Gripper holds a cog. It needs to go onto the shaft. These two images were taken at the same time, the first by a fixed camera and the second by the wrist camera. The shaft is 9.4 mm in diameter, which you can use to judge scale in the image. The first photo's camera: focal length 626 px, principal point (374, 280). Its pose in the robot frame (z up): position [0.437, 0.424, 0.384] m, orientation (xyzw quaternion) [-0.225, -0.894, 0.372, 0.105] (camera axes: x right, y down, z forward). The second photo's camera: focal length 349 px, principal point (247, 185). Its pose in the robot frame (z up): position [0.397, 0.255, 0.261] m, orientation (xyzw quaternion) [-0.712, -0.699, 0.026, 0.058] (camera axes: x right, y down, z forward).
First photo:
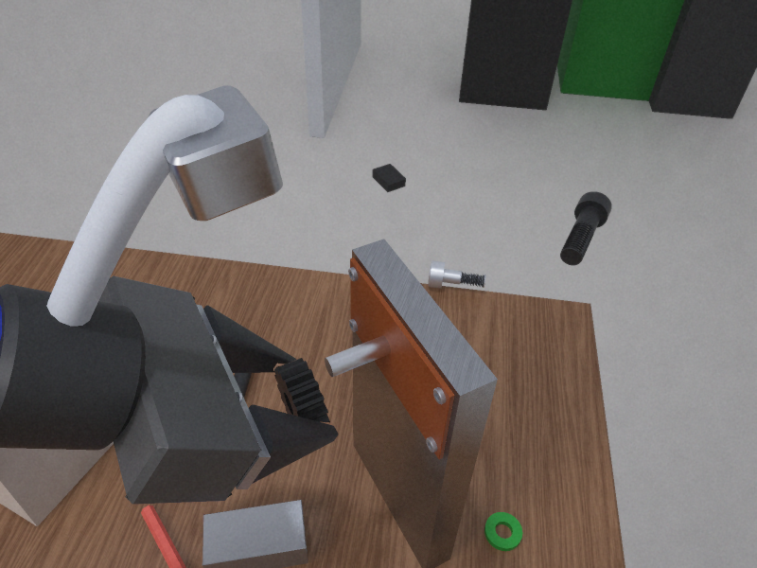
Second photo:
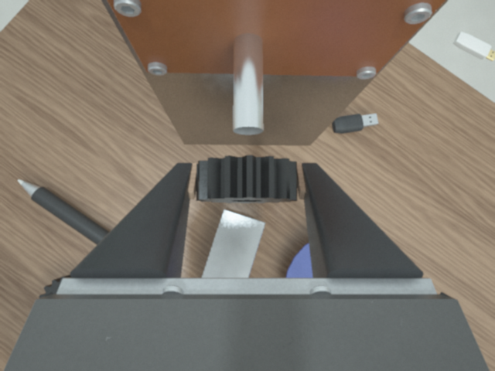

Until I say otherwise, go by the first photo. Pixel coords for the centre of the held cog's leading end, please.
(314, 392)

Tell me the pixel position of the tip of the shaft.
(328, 367)

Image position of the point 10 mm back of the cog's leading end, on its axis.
(294, 401)

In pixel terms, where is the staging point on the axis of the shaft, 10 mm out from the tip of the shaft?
(308, 375)

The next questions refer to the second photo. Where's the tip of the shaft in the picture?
(248, 130)

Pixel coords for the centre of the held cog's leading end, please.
(246, 164)

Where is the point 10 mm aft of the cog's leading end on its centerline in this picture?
(246, 192)

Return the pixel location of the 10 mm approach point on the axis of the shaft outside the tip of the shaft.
(248, 162)

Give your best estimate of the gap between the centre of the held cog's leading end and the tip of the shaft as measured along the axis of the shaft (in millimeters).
8

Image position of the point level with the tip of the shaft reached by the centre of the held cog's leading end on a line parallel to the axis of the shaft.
(247, 141)

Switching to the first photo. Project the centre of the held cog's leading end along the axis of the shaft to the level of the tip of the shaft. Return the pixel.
(329, 386)

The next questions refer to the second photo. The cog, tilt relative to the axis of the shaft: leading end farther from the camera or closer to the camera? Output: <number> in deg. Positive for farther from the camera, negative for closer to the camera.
-1

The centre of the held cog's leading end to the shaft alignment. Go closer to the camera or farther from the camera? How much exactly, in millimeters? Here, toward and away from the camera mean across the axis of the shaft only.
14 mm closer

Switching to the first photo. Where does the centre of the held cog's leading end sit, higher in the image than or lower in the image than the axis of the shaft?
Lower

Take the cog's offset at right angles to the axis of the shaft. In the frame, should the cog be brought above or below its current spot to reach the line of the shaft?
Above
